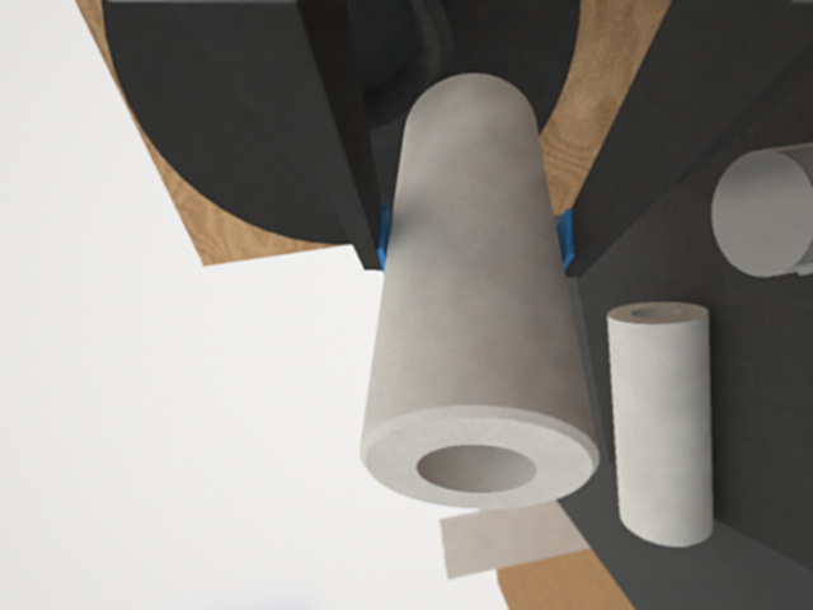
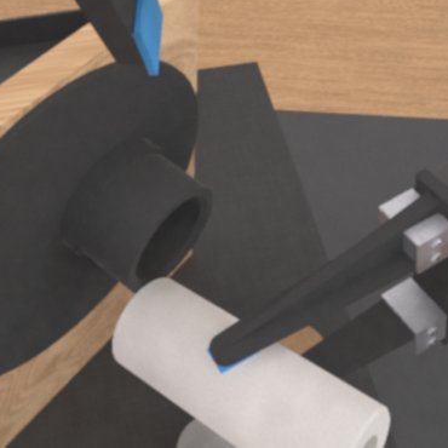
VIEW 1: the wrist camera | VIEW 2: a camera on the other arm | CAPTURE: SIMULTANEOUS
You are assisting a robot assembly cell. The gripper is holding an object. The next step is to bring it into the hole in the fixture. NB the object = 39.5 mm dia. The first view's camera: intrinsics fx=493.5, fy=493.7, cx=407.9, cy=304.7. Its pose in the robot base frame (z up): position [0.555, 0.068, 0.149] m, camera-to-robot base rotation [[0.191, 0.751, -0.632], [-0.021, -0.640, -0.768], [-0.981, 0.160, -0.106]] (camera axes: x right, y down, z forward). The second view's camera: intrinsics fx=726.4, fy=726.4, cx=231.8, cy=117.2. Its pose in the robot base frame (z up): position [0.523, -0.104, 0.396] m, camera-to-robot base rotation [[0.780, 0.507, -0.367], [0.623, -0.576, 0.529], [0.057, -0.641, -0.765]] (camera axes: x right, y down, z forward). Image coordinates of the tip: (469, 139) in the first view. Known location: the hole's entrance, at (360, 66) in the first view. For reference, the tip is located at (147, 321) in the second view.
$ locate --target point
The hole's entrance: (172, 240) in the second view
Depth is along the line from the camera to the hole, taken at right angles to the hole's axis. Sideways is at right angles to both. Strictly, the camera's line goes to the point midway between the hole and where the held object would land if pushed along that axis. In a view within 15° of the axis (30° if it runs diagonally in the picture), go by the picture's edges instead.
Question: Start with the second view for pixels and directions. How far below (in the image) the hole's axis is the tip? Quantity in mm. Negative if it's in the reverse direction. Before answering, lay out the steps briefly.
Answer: Tip at (147, 321), hole at (172, 240)
Gap along the axis ≈ 5.7 mm
Pushed straight in, it lands at (137, 313)
Its miss has a component of 78.6 px toward the bottom of the picture
Scale that way ≈ 2.49 px/mm
Offset = 78.6 / 2.49 = 31.6 mm
So: 31.6
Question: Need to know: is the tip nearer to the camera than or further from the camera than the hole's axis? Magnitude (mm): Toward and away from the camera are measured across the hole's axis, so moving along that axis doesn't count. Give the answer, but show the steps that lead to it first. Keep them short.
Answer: The second view: tip at (147, 321), hole at (172, 240)
The first view: tip at (469, 139), hole at (360, 66)
Let g be the gap along the axis, d the offset away from the second view's camera, and s the offset downward in the second view
s ≈ 31.6 mm
In the second view it looks 11.8 mm out along the axis: 0.94 g + 0.34 d - 0.02 s = 11.8
In the first view it looks 25.6 mm across the axis (right is positive): 0.99 d + 0.16 s = 25.6
Solving: g = 5.7 mm, d = 20.8 mm
So: 20.8 mm further
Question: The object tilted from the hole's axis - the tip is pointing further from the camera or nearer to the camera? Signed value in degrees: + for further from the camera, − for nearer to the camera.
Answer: 14
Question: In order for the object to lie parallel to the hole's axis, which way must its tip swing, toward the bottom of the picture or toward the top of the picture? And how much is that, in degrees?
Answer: 6° up
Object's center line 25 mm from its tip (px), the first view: (470, 189)
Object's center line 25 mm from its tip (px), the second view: (192, 350)
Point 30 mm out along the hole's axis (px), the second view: (230, 284)
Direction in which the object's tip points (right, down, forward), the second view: [-0.78, -0.31, 0.54]
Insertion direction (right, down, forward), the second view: [-0.78, -0.51, 0.37]
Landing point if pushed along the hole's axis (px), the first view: (464, 129)
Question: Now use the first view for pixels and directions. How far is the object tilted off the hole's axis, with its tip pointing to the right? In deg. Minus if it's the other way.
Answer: 14
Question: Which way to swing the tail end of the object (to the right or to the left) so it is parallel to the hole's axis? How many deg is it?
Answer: 14° right
